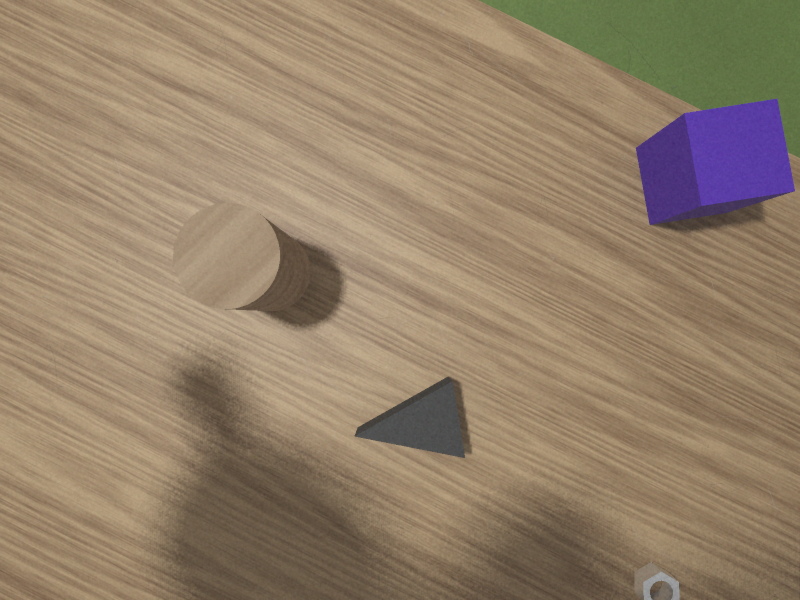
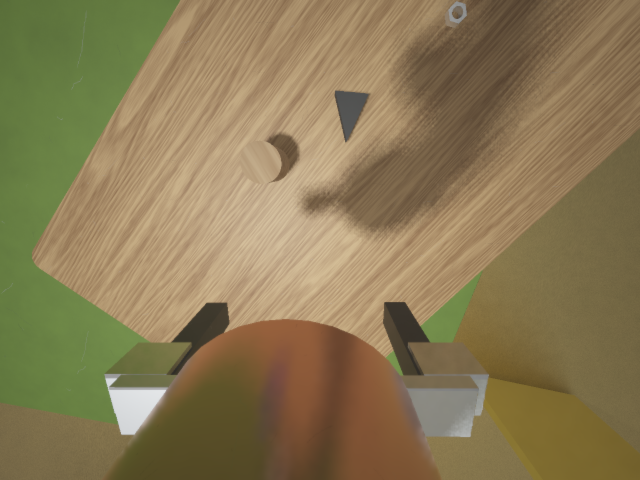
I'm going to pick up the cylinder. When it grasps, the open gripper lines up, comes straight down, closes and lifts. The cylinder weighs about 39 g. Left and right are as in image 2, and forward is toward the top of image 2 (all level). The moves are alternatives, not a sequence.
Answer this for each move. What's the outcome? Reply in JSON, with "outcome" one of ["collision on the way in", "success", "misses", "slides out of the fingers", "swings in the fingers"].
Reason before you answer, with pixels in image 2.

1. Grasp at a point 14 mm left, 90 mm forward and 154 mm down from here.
Open fingertips: [261, 154] and [341, 153]
Their height above the table: 25 mm
Way in: a finger hits the cylinder at [243, 149].
Answer: {"outcome": "collision on the way in"}

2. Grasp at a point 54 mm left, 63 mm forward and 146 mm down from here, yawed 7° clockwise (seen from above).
Open fingertips: [222, 176] and [302, 185]
Their height above the table: 33 mm
Way in: clear.
The fingers overlap it by 24 mm from their tips.
They meet a corner or a slope.
That's too steep for friction to hold.
Answer: {"outcome": "slides out of the fingers"}

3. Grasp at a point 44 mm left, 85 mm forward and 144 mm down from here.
Open fingertips: [229, 159] and [310, 158]
Their height above the table: 35 mm
Way in: clear.
The fingers overlap it by 22 mm from their tips.
Width at the pads: 37 mm
Once gripped, the pads press on it head-on.
Weight: about 39 g
Center of mass: [267, 163], 5 mm horizontally from the middle of where it's gripped
The pads can hold that.
Answer: {"outcome": "success"}

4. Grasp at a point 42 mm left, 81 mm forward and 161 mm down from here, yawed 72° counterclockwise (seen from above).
Open fingertips: [265, 200] and [285, 123]
Their height above the table: 18 mm
Way in: clear.
The fingers overlap it by 39 mm from their tips.
Width at the pads: 37 mm
Once gripped, the pads press on it head-on.
Weight: about 39 g
Center of mass: [267, 163], 6 mm horizontally from the middle of where it's gripped
The pads can hold that.
Answer: {"outcome": "success"}

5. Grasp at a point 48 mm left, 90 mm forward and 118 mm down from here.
Open fingertips: [214, 151] and [305, 150]
Their height above the table: 61 mm
Way in: clear.
Between the pads: nothing. They close 4 mm short of it.
Answer: {"outcome": "misses"}

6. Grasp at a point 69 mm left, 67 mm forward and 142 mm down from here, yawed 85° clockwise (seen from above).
Open fingertips: [238, 133] and [252, 217]
Their height above the table: 37 mm
Way in: clear.
The fingers overlap it by 20 mm from their tips.
They meet a corner or a slope.
That's too steep for friction to hold.
Answer: {"outcome": "slides out of the fingers"}

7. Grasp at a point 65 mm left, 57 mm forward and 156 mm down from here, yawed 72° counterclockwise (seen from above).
Open fingertips: [245, 222] and [264, 147]
Their height above the table: 23 mm
Way in: a finger hits the cylinder at [261, 140].
Answer: {"outcome": "collision on the way in"}
